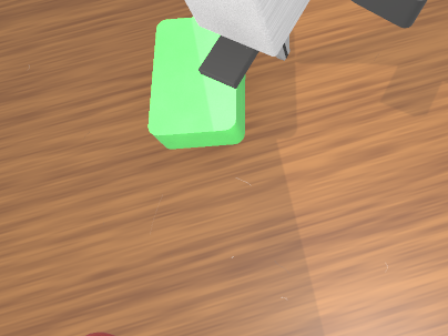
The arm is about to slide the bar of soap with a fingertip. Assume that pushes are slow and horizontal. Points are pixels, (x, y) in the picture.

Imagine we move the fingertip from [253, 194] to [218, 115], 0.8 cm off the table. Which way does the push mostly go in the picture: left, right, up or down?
up

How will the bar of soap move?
It slides along with almost no turn.
